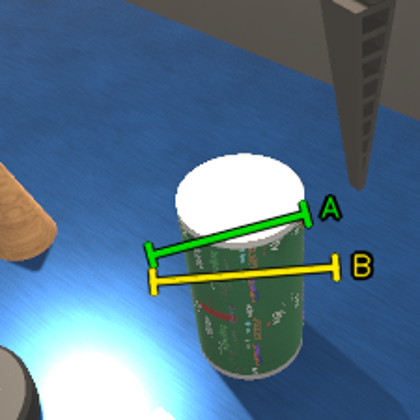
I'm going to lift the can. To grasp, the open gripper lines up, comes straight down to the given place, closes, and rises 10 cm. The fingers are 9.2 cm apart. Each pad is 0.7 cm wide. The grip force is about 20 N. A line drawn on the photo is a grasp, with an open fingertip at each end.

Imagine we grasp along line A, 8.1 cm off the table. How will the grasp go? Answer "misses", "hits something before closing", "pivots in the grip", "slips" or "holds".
holds
